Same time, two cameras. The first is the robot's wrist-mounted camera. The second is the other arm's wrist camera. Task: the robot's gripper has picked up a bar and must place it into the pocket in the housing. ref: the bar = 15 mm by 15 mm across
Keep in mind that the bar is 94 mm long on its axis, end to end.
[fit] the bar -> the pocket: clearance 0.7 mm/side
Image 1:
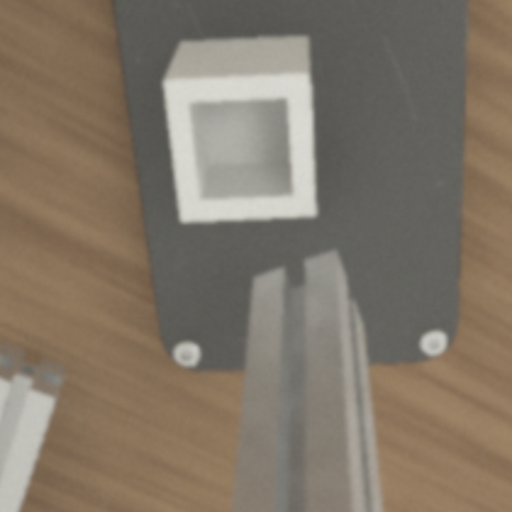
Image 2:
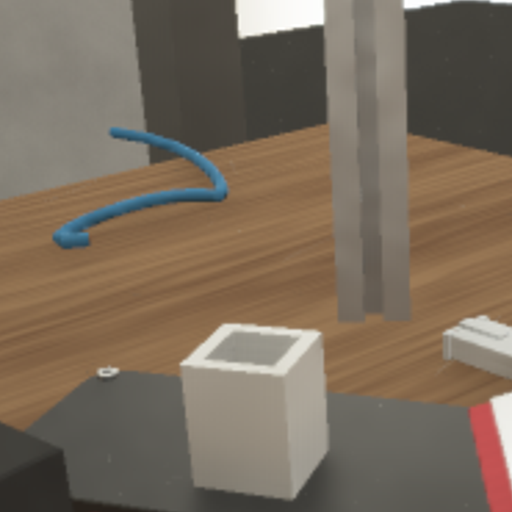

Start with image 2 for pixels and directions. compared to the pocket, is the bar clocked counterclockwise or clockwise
counterclockwise
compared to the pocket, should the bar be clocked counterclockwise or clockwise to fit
clockwise
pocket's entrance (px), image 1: (242, 150)
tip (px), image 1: (309, 302)
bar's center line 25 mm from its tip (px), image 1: (310, 366)
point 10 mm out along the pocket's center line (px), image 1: (239, 168)
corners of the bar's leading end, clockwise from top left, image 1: (254, 277), (335, 249), (363, 325), (284, 351)
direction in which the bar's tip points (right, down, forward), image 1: [-0.02, -0.58, 0.82]
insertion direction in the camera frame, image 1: [-0.02, -0.58, 0.82]
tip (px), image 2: (374, 308)
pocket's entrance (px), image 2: (252, 347)
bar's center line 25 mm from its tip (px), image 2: (370, 194)
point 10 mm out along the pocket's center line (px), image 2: (249, 304)
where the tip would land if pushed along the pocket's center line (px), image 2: (375, 339)
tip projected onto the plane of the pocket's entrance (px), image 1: (309, 285)
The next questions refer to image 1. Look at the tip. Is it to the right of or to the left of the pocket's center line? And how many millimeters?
13.0 mm right
